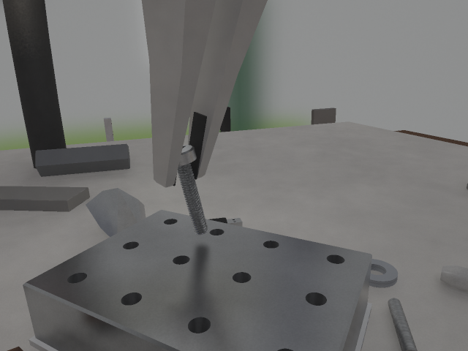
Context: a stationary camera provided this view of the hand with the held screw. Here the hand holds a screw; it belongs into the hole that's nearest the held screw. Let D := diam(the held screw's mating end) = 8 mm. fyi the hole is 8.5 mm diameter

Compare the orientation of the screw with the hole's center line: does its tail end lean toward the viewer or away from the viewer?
toward
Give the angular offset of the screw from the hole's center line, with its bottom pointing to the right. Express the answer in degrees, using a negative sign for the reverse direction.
10
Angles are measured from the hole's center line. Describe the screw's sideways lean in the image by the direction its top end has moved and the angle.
Left, 10°
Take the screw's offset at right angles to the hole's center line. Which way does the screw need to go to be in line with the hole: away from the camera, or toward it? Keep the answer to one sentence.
It needs to go away from the camera.
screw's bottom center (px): (201, 231)
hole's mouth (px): (216, 232)
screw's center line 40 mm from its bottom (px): (183, 164)
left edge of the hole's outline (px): (209, 232)
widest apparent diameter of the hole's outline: 15 px
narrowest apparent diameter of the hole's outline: 7 px
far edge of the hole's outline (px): (216, 228)
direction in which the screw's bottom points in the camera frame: [0.20, 0.91, 0.37]
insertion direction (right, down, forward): [0.03, 0.96, 0.29]
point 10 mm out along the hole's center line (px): (216, 216)
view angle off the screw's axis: 61°
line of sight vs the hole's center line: 64°
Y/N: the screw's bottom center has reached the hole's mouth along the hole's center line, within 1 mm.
no
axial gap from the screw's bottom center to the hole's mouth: 5 mm
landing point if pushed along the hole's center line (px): (202, 239)
